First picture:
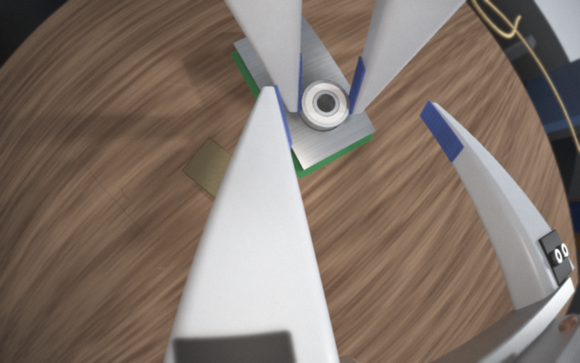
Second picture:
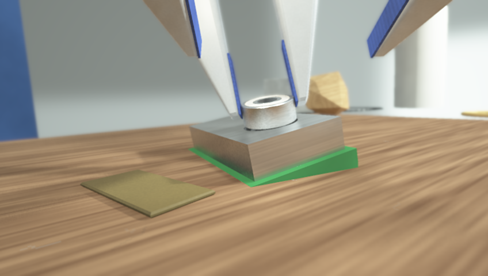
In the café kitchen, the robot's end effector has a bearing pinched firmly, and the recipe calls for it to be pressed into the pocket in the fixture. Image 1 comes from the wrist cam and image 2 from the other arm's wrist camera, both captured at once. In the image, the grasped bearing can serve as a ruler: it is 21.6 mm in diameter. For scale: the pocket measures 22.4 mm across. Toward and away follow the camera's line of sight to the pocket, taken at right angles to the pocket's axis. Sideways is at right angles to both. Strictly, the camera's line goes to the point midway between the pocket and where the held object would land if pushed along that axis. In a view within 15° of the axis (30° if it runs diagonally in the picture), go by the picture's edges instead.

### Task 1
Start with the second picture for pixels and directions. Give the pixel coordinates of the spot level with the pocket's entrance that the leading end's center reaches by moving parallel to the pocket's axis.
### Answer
x=270, y=123
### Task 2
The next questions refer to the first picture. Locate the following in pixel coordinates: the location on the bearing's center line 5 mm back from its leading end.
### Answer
x=324, y=104
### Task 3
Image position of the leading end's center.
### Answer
x=322, y=106
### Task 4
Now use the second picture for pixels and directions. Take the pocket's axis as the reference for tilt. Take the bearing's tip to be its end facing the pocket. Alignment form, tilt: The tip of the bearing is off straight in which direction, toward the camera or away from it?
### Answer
The tip is off straight by 6° away from the camera.
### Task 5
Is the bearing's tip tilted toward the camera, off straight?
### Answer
No.
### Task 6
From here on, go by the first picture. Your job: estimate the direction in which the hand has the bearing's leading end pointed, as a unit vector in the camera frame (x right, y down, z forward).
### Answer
[-0.06, -0.09, 0.99]
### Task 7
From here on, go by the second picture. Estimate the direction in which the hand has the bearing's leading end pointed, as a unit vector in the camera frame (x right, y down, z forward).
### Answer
[0.16, 0.94, 0.31]
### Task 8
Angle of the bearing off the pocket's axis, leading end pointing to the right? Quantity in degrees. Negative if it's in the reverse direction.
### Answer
-2
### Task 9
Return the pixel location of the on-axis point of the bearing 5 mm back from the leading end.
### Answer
x=268, y=108
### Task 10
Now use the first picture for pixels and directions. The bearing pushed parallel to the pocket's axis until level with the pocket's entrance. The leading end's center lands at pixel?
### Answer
x=322, y=107
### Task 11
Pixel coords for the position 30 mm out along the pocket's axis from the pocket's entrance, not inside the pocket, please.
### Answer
x=335, y=84
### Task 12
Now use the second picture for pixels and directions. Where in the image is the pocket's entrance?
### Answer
x=270, y=123
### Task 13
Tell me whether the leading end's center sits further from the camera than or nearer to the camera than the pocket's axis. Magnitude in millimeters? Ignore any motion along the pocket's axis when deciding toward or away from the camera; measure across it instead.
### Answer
0.4 mm further
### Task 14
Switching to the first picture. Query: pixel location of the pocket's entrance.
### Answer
x=322, y=108
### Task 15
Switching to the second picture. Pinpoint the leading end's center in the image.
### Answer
x=269, y=120
